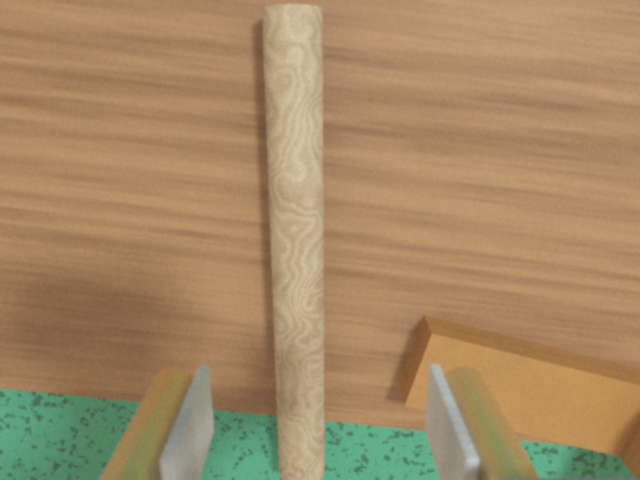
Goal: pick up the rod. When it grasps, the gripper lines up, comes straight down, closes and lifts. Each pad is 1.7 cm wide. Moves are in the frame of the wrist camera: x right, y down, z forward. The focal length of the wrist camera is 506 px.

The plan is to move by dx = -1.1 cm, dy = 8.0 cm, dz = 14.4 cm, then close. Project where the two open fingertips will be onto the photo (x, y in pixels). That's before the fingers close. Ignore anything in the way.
(252, 467) and (344, 467)

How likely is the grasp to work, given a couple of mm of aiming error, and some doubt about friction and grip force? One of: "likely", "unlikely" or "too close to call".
likely
